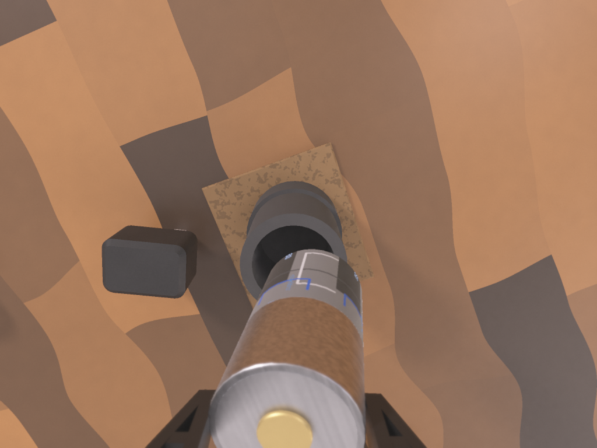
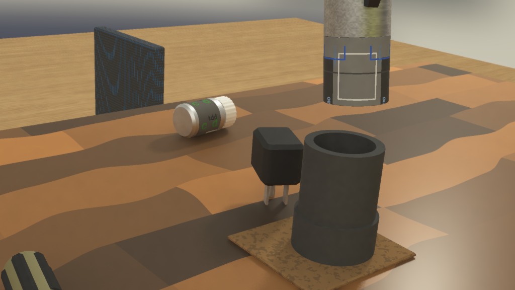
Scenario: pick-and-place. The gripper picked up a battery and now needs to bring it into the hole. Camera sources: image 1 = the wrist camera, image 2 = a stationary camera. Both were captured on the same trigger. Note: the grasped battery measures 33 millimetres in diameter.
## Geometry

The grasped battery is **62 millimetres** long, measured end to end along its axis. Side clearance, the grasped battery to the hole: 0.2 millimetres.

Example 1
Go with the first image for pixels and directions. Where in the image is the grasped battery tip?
(313, 293)
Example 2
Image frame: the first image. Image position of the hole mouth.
(293, 265)
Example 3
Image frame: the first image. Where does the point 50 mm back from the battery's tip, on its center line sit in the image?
(292, 395)
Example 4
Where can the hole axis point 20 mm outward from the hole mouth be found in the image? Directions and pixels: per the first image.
(293, 286)
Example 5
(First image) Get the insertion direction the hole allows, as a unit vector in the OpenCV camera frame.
[0.00, -0.28, 0.96]
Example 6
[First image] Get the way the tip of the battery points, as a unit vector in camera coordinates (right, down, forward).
[0.13, -0.32, 0.94]
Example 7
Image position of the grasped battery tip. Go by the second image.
(355, 101)
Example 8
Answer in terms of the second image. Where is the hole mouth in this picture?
(344, 142)
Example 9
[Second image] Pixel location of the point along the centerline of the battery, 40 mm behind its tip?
(357, 21)
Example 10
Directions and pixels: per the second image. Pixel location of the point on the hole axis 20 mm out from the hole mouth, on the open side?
(349, 106)
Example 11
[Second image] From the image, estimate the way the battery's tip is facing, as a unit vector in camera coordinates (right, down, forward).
[0.02, 0.97, 0.23]
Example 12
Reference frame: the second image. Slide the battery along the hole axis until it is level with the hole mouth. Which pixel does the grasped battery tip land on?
(349, 147)
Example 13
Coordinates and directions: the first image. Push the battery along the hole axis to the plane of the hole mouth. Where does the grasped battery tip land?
(311, 266)
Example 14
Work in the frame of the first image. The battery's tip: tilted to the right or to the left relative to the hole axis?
right
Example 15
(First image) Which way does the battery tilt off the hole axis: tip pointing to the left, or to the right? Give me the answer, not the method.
right
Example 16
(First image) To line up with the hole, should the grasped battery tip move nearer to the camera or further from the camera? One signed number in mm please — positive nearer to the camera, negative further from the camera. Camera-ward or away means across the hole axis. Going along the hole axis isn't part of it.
0.7
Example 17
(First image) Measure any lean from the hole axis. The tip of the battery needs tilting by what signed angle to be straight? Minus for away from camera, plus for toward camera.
-2°
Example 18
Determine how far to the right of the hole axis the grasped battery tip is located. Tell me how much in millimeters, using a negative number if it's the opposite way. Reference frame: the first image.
7.0
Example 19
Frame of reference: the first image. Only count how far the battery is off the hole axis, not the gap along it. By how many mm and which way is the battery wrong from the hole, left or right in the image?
7.0 mm right
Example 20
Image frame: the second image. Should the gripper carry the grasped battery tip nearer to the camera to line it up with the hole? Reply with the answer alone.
no
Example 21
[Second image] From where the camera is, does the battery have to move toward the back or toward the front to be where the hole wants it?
back
